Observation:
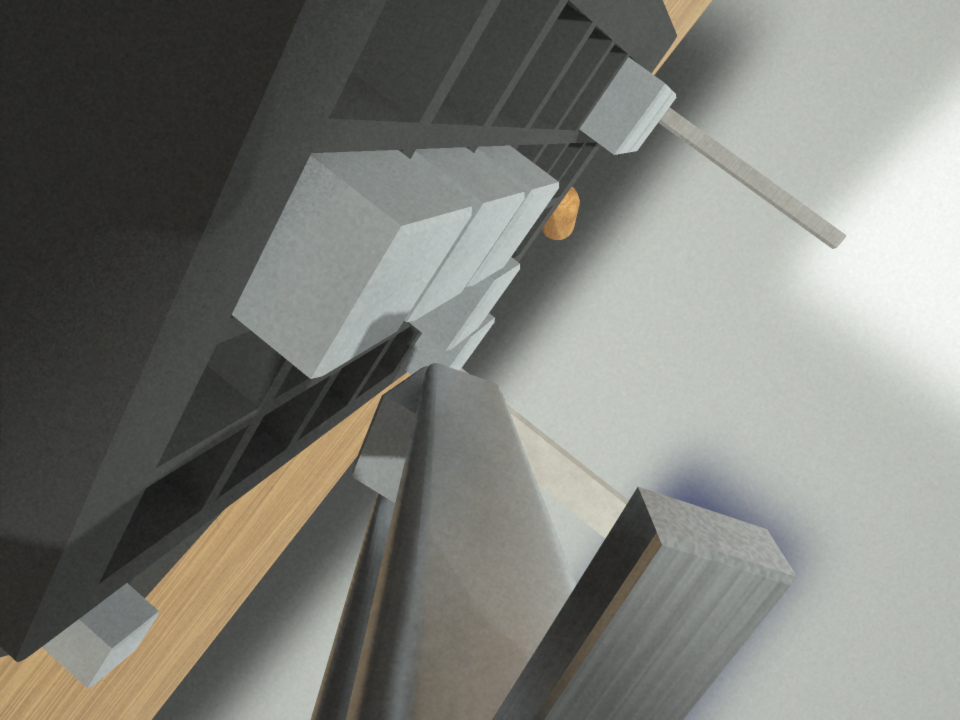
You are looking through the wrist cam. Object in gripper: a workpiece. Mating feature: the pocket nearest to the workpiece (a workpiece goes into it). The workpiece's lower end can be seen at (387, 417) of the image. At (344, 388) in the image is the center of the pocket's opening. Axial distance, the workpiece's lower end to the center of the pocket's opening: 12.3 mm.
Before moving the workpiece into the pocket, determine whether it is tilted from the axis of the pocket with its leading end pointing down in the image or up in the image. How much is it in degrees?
8 degrees down

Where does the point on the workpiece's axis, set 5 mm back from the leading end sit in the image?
(406, 428)

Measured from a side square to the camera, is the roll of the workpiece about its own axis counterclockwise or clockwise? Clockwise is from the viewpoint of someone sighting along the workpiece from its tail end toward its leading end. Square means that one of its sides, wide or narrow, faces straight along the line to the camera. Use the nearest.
counterclockwise

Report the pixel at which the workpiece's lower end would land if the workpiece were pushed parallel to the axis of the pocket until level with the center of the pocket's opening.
(346, 384)

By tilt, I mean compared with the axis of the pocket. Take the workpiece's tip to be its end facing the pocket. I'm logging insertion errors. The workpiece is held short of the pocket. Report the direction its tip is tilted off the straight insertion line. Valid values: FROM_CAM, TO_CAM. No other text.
FROM_CAM

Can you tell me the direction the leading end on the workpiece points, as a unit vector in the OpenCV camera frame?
[-0.86, -0.48, 0.19]

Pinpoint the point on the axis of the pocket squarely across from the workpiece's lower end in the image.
(385, 421)

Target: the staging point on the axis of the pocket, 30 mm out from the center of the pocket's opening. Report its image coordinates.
(444, 469)

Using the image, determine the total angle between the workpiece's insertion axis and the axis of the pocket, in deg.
11
